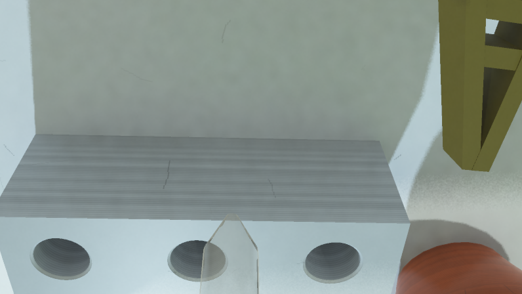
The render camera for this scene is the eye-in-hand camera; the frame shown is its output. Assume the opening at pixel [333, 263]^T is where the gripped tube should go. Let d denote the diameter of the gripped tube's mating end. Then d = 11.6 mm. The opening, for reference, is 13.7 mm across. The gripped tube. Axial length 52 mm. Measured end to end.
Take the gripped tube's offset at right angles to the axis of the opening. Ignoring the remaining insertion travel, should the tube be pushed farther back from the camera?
Yes.
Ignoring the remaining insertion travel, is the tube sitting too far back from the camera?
No.
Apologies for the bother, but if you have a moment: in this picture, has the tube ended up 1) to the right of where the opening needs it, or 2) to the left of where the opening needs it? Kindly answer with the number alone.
2
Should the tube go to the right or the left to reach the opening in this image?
The right
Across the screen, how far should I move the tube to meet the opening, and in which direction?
22.7 mm to the right
